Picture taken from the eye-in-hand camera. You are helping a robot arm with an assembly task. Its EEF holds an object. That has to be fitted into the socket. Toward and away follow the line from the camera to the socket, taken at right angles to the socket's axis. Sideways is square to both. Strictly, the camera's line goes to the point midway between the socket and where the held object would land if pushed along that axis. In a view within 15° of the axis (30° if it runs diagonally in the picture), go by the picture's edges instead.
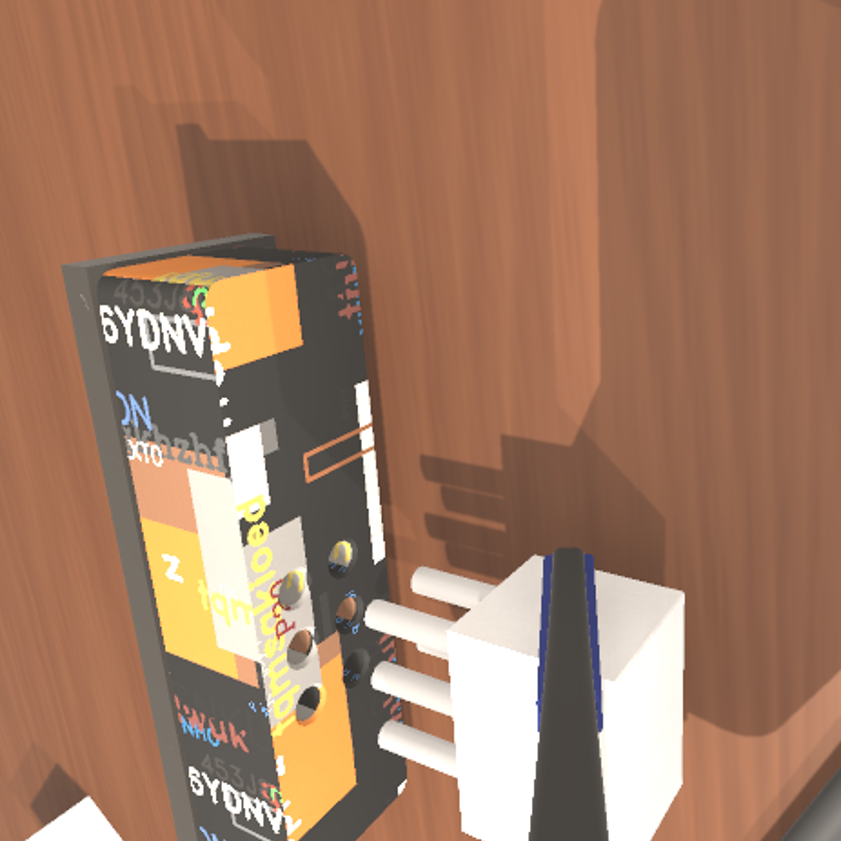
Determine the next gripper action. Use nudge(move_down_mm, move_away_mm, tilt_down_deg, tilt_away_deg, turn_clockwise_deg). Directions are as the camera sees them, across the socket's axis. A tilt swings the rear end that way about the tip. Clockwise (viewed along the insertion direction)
nudge(0.1, -0.1, 0, 0, 0)

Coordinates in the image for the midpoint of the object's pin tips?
(403, 655)

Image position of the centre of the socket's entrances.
(327, 630)

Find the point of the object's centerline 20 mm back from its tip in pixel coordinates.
(498, 688)

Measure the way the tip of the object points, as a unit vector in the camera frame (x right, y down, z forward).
[-0.88, -0.12, 0.45]

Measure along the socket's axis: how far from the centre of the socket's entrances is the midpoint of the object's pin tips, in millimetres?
17.8 mm

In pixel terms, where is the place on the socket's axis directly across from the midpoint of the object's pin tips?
(403, 656)

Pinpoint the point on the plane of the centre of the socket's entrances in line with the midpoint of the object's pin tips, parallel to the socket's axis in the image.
(327, 630)

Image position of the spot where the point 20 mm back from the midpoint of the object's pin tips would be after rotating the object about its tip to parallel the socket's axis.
(498, 688)
